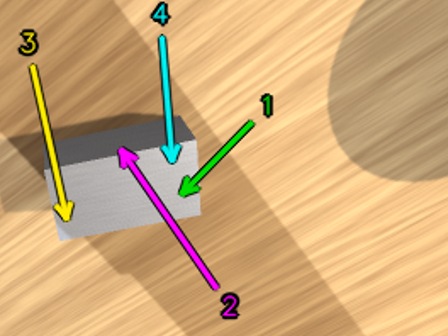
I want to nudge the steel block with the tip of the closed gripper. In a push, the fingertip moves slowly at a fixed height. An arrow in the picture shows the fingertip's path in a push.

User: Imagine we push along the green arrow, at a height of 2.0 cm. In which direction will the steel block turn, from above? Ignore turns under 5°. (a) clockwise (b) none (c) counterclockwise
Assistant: a
